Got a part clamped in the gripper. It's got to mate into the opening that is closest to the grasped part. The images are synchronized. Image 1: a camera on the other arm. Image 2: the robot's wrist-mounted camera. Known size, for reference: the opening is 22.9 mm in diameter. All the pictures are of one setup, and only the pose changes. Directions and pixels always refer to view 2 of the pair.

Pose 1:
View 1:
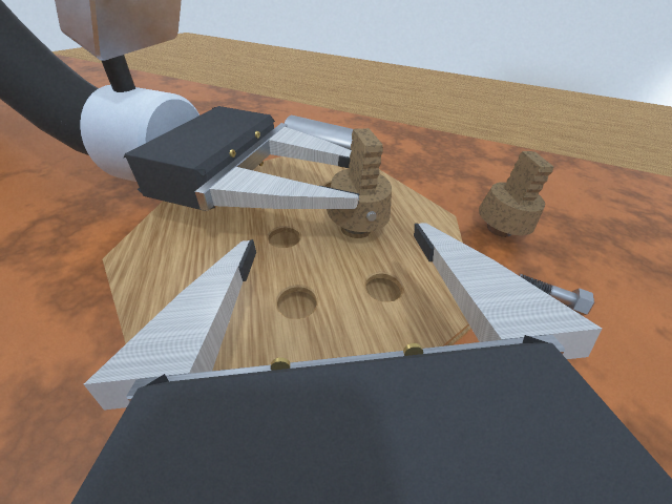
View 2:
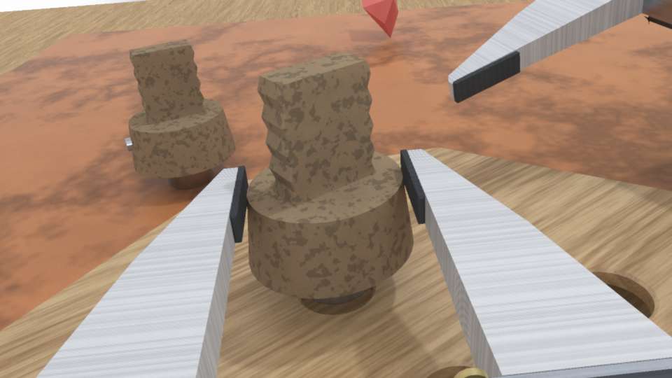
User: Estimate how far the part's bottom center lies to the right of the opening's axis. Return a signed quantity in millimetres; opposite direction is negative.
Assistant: 0
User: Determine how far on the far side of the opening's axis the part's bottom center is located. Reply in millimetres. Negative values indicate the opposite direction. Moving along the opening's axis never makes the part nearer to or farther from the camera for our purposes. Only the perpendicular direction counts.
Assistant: 0
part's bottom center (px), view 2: (335, 281)

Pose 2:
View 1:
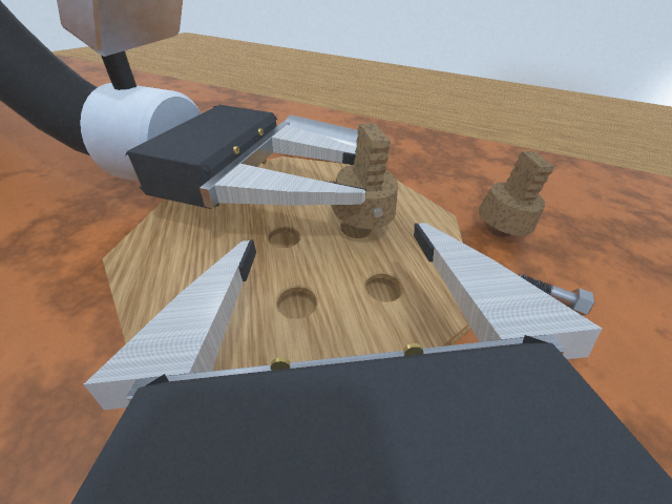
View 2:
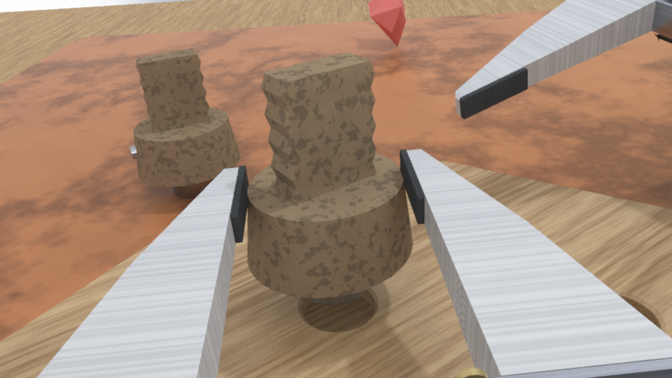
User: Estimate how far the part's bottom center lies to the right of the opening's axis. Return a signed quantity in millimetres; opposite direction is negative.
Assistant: -1
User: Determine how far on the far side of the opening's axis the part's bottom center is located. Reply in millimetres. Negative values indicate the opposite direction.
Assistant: 3
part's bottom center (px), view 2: (333, 282)

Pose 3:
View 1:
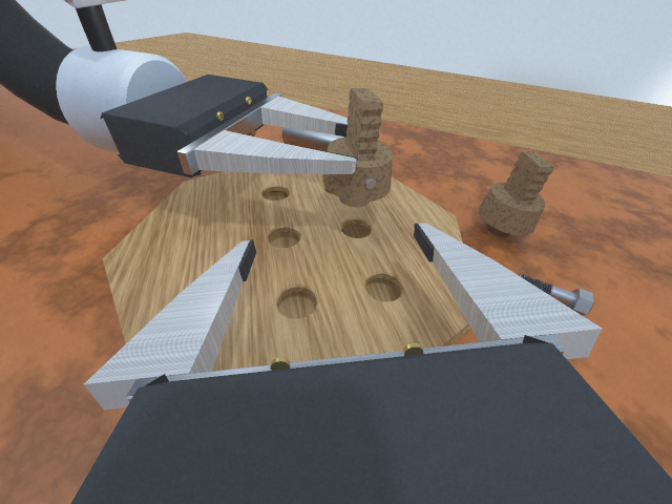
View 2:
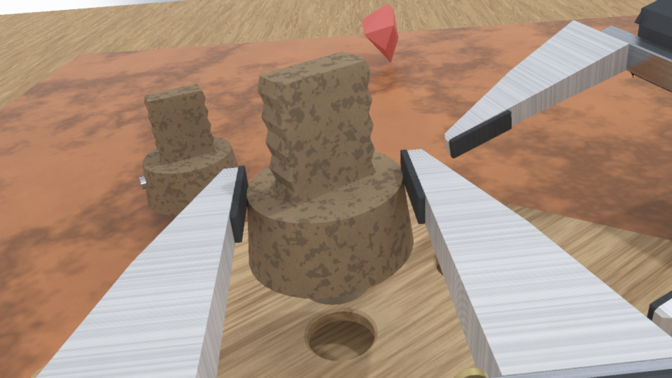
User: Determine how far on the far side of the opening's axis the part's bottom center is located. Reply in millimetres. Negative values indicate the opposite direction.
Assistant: -4
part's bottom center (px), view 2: (335, 281)

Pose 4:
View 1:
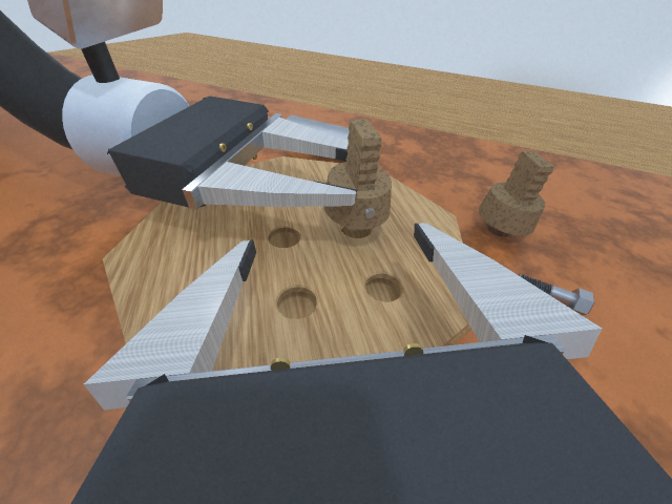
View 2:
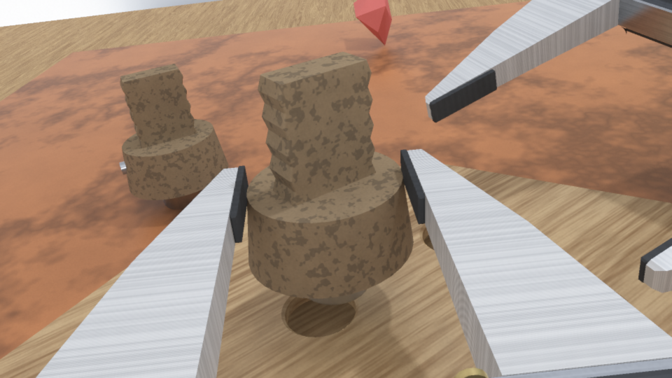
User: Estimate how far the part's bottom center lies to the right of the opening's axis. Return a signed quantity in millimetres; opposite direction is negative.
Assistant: 6
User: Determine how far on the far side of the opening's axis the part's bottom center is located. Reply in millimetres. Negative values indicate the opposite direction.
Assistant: -1
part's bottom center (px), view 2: (334, 281)

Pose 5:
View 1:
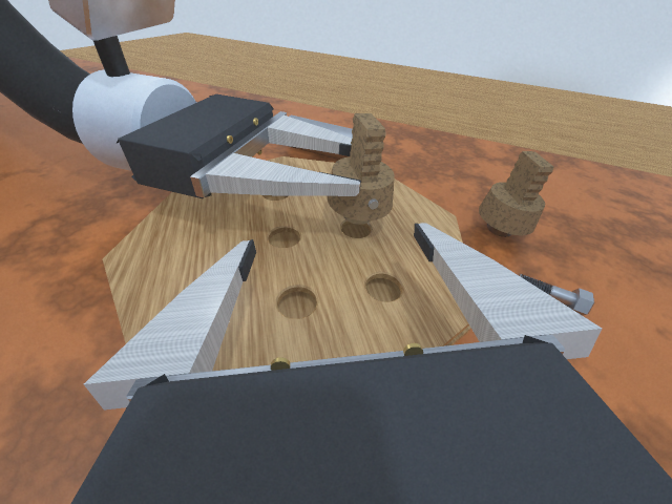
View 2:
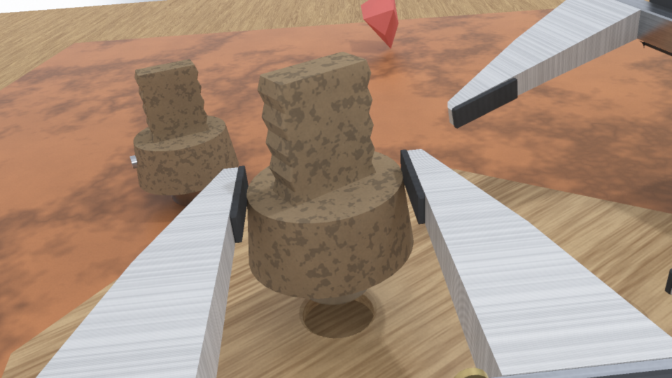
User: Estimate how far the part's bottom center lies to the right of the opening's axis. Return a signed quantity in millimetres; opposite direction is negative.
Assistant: 0
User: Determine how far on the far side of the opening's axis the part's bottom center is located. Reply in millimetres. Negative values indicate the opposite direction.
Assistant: 0
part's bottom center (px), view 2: (335, 281)

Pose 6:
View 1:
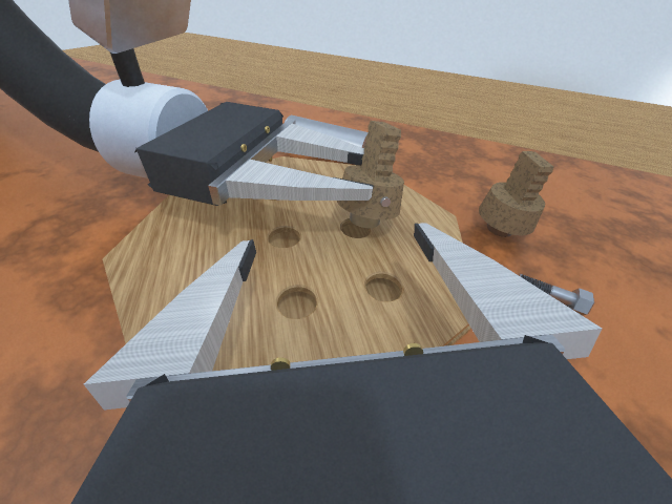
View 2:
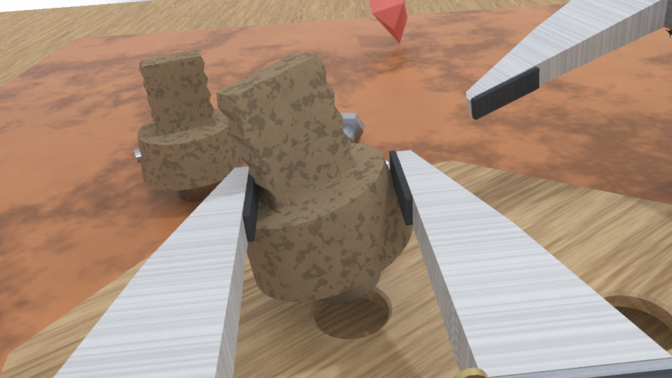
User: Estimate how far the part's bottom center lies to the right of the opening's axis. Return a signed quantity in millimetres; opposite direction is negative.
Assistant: -1
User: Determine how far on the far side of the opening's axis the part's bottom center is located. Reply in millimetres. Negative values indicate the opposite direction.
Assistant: 5
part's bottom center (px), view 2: (346, 279)
